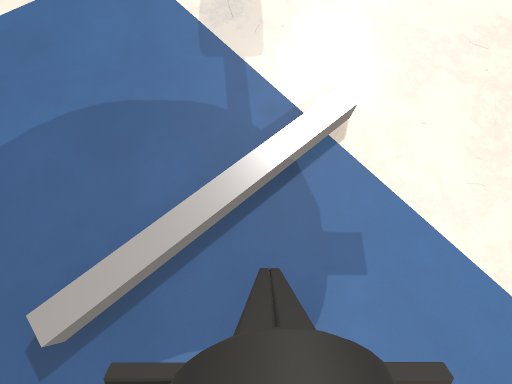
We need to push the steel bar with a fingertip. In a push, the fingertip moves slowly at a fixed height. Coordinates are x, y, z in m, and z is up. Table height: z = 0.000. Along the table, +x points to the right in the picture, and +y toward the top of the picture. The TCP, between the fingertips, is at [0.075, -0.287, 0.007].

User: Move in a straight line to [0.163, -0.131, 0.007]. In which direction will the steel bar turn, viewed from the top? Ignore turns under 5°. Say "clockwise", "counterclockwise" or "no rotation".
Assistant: no rotation

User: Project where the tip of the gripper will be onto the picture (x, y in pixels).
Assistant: [381, 59]

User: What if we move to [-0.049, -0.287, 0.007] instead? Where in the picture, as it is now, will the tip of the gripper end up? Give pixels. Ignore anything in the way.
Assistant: [33, 273]
